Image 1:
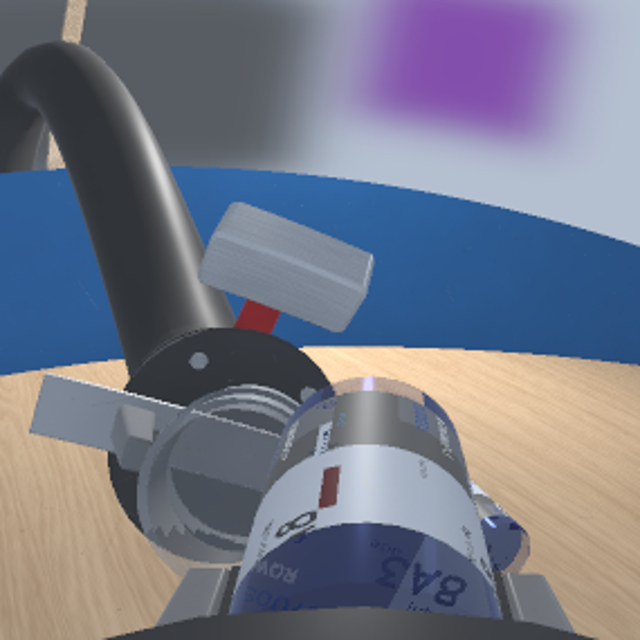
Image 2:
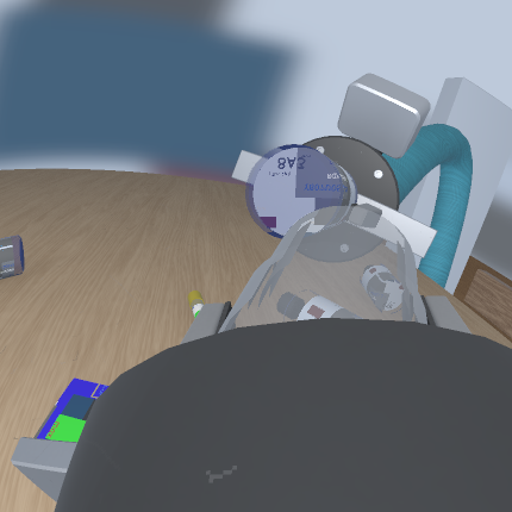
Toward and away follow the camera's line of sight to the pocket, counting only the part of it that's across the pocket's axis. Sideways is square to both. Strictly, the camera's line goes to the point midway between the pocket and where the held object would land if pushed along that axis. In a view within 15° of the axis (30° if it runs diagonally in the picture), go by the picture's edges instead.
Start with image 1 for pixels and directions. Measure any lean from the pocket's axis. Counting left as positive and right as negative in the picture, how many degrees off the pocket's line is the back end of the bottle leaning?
8°

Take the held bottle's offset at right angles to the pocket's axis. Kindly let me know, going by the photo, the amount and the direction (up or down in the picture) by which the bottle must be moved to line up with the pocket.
Down, 8 mm

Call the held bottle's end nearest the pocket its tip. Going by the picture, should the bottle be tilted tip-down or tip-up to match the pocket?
tip-down

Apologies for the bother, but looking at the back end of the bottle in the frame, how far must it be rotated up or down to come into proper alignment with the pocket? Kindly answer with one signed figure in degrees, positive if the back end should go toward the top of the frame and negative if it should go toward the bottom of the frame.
+17°

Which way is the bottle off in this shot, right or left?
It's off to the right.

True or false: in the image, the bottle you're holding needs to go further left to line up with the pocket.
True

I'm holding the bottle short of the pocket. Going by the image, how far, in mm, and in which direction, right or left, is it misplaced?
25 mm, right
